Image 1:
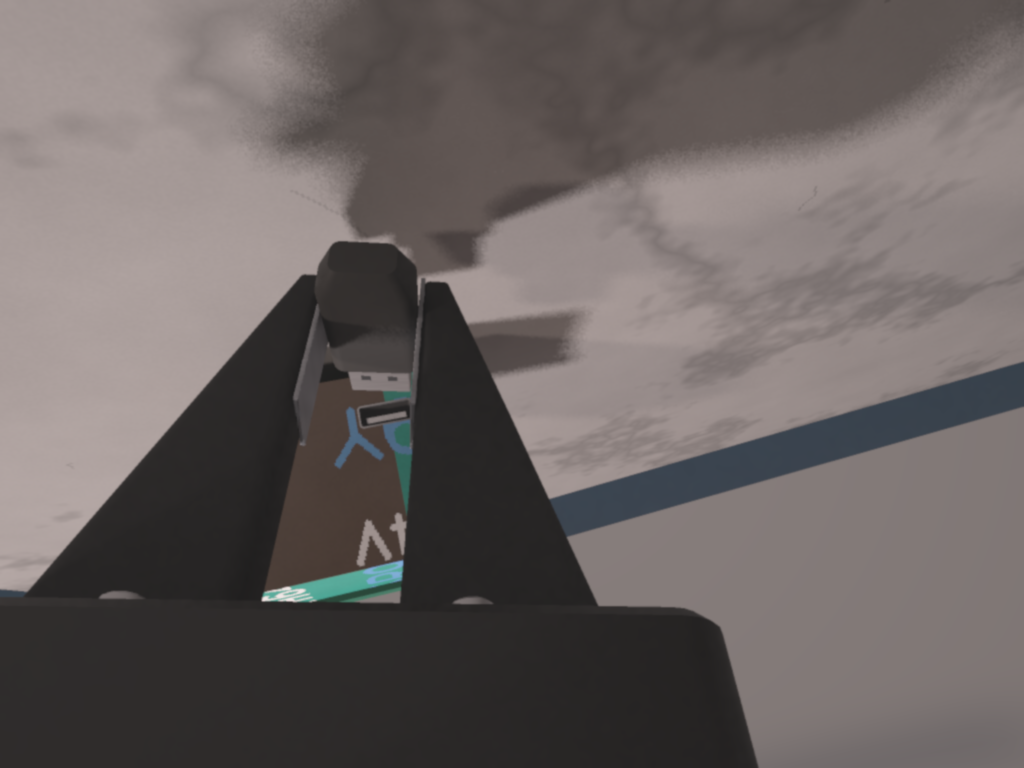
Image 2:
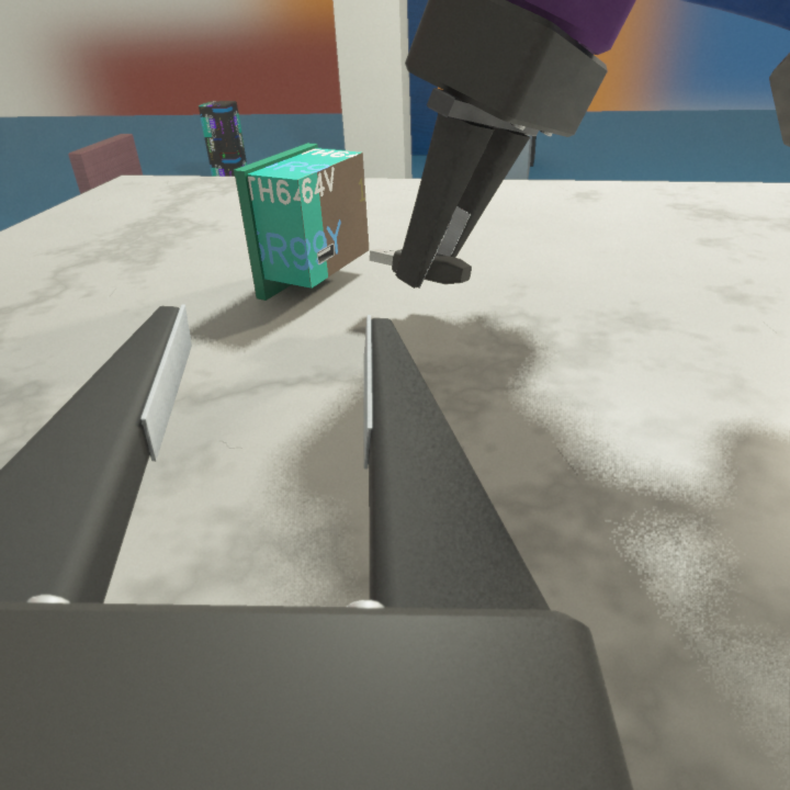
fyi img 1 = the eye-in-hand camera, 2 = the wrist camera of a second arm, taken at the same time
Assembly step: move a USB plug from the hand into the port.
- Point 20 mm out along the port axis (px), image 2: (364,259)
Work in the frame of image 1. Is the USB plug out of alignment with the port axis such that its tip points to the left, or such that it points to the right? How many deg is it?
0.4° right
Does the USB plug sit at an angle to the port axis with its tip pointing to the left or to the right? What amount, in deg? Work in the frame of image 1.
0.4° right
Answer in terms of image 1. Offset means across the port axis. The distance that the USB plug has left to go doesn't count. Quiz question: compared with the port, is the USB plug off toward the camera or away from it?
Toward it
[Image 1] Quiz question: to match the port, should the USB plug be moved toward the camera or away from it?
Away from it
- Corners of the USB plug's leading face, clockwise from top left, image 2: (369,250), (383,247), (382,258), (368,260)
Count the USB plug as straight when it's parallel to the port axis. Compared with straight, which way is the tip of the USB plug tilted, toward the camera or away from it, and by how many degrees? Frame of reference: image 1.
Toward the camera, 3.6°
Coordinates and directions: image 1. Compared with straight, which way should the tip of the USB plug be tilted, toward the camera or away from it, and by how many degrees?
Away from the camera, 3.6°
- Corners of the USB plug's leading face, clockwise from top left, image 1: (354,371), (411,373), (410,392), (352,390)
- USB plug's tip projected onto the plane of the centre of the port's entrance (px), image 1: (388,426)
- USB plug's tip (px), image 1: (382,381)
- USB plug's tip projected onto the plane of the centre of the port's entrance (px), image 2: (325,246)
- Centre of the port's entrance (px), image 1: (385,412)
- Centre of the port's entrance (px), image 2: (326,253)
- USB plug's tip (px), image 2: (376,254)
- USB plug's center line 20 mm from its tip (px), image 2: (417,263)
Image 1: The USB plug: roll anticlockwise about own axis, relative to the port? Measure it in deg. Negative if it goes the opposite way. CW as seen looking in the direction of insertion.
-14.1
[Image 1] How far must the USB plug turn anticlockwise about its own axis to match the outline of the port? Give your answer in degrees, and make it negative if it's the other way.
+14.1
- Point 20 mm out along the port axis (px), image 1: (381,379)
